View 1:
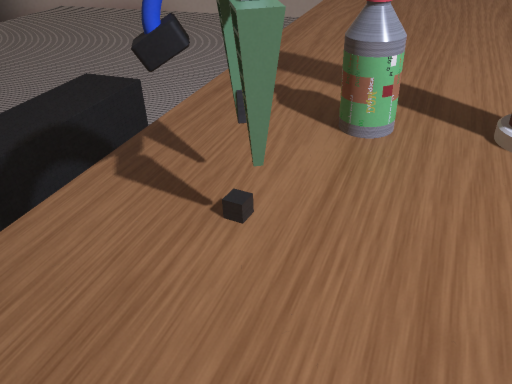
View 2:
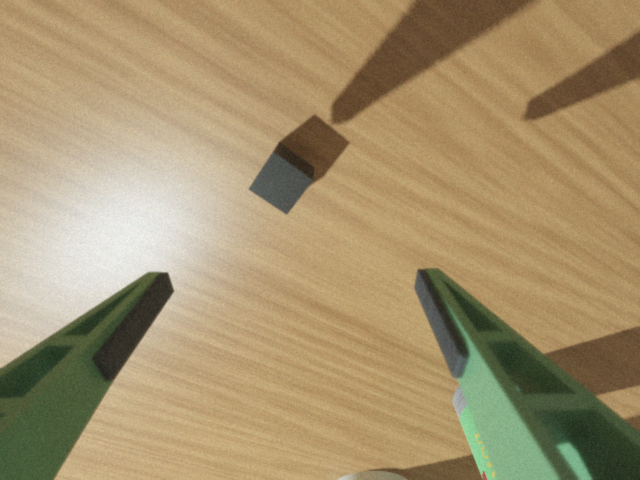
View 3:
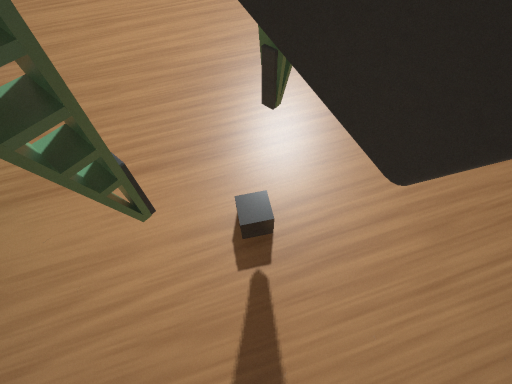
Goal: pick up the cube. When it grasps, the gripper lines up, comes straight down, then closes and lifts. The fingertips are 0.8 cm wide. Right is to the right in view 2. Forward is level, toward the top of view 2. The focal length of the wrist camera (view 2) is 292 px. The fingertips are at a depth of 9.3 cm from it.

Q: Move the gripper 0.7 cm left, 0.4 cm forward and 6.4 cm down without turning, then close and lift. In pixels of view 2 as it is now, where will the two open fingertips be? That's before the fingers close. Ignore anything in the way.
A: (213, 195) and (366, 193)

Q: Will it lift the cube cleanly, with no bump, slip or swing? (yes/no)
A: no
